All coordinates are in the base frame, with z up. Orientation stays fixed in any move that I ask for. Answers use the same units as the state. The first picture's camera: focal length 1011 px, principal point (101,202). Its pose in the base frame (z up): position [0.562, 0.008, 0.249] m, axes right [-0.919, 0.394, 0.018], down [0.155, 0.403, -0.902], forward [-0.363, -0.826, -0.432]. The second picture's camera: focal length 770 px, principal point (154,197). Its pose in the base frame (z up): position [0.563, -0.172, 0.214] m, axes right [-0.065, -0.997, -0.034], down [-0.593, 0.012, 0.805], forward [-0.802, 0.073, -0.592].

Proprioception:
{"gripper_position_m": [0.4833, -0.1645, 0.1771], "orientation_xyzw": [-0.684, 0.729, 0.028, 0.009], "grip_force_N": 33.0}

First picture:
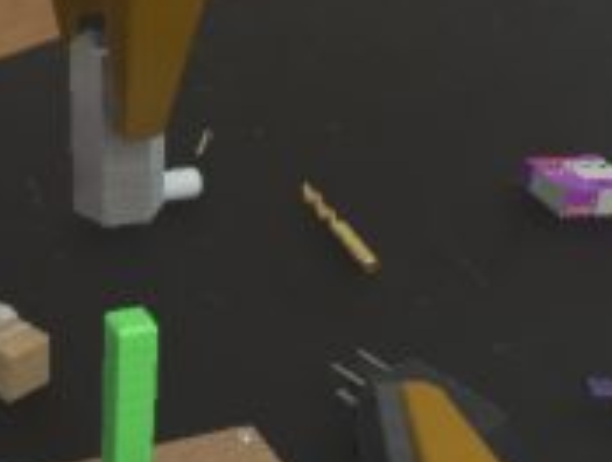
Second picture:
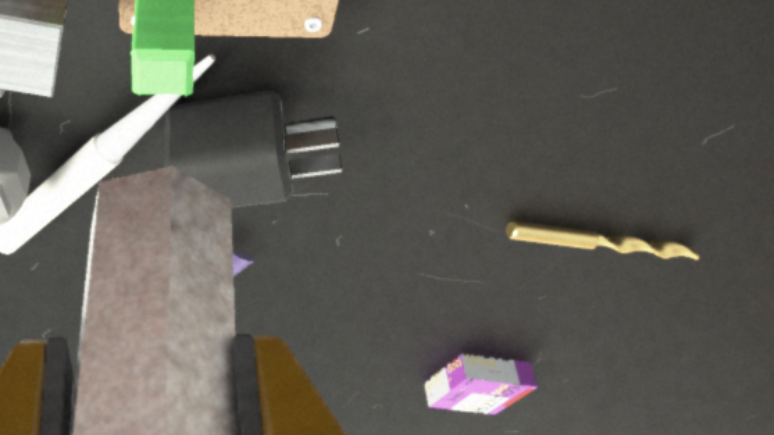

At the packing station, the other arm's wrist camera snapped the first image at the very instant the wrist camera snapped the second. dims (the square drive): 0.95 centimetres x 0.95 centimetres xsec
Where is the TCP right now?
[0.4833, -0.1645, 0.1771]
